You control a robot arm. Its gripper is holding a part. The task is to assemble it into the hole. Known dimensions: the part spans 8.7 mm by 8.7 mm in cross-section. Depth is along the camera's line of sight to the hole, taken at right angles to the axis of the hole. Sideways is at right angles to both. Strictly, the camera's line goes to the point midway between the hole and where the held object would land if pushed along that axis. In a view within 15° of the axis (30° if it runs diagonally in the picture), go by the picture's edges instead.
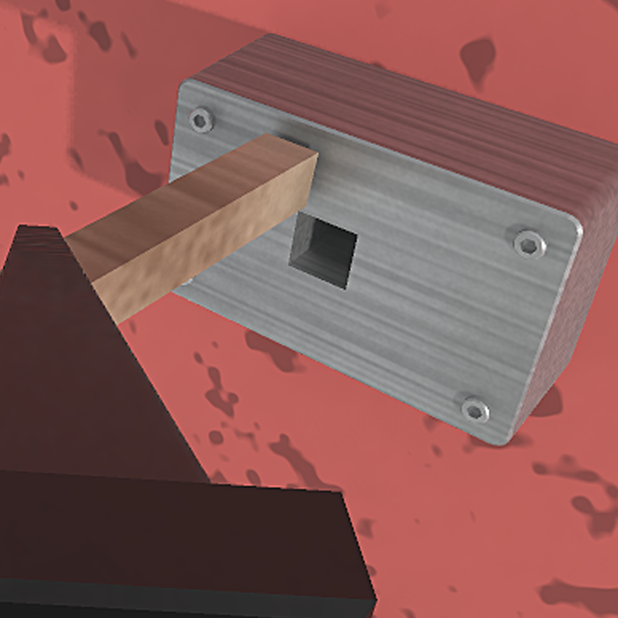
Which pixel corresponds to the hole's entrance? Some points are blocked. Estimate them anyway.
(322, 250)
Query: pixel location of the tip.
(287, 168)
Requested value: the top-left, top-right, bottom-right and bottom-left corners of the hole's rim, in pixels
(298, 210), (358, 234), (345, 290), (288, 265)
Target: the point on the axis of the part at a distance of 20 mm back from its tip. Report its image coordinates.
(213, 210)
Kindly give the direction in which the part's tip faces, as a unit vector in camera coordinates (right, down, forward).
[0.65, -0.36, 0.67]
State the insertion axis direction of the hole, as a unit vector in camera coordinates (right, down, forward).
[0.65, -0.43, 0.63]
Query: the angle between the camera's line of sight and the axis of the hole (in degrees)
39
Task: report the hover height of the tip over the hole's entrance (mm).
1
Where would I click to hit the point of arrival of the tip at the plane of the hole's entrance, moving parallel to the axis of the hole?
(292, 165)
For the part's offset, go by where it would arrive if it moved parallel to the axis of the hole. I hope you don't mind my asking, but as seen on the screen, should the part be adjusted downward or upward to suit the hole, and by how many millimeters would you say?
Downward, 13 mm
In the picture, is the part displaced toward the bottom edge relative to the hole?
No
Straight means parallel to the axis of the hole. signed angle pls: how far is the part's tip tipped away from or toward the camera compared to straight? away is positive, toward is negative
+4°
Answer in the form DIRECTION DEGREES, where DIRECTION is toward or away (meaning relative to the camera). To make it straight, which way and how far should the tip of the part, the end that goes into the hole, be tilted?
toward 4
